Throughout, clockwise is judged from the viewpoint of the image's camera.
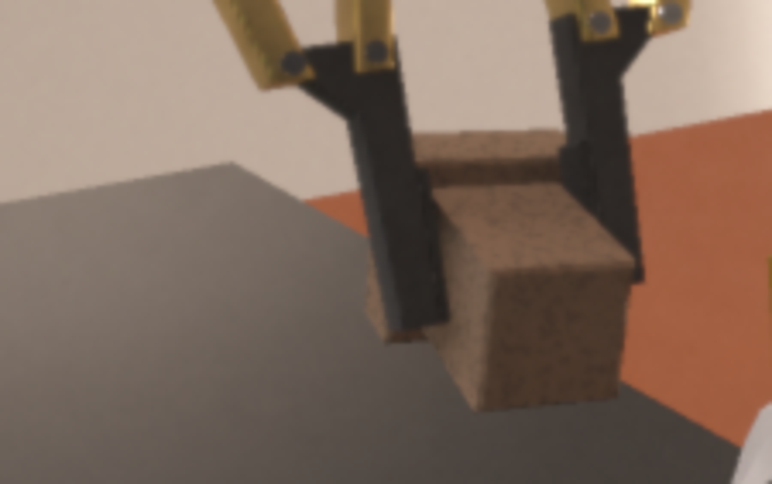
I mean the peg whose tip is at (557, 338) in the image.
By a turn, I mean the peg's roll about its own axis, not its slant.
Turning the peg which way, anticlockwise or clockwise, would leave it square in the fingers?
Anticlockwise
